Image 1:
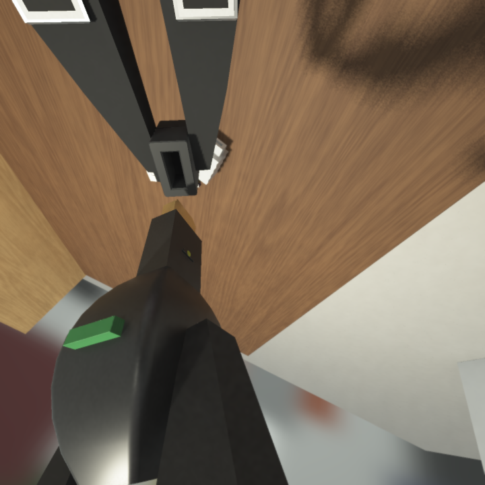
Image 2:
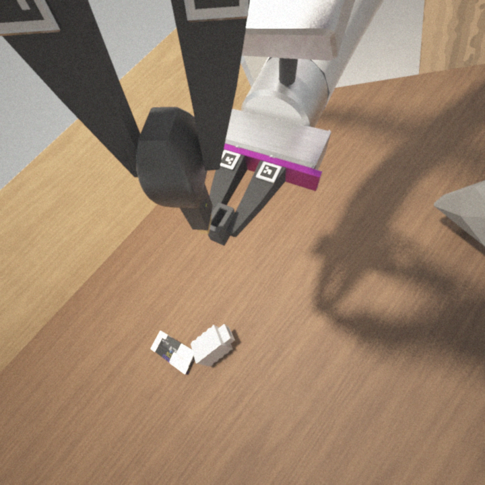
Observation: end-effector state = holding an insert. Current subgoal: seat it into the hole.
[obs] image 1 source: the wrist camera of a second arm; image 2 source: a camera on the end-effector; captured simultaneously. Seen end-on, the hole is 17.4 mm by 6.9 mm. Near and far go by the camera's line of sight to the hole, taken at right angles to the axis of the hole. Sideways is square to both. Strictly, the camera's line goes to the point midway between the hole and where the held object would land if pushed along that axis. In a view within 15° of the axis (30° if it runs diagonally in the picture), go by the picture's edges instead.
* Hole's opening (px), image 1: (175, 171)
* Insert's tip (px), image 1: (181, 210)
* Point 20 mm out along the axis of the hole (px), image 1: (168, 198)
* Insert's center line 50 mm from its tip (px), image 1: (167, 309)
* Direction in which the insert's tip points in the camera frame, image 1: [-0.10, -0.73, 0.68]
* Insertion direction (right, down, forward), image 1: [-0.07, -0.74, 0.67]
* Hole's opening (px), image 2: (218, 217)
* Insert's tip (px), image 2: (207, 226)
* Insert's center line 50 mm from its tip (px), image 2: (187, 183)
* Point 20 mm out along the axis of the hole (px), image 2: (213, 203)
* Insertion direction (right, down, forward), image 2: [0.12, 0.41, 0.90]
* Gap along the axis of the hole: 9 mm
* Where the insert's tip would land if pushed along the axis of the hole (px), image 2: (209, 232)
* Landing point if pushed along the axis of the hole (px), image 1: (183, 199)
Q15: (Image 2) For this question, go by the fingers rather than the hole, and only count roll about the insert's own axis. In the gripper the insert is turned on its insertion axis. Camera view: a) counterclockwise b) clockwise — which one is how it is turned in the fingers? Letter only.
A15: b
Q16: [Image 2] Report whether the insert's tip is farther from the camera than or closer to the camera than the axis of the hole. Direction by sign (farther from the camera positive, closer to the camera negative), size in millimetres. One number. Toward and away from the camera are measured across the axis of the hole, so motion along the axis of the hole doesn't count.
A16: -10
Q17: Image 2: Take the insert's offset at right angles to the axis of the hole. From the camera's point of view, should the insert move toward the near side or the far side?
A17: Toward the far side.
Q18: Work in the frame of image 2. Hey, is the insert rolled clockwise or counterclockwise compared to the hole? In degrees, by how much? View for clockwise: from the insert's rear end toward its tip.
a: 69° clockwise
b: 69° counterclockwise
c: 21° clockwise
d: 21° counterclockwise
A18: d
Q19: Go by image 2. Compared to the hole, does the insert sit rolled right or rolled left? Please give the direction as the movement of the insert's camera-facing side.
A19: Right
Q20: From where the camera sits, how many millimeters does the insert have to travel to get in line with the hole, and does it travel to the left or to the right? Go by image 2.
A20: 11 mm, to the right
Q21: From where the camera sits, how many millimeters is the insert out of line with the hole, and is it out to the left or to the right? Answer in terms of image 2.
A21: 11 mm, to the left
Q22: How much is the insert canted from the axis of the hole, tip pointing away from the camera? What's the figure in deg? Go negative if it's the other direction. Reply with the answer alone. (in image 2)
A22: 1
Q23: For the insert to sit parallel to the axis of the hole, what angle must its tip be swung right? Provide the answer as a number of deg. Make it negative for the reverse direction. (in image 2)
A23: 1
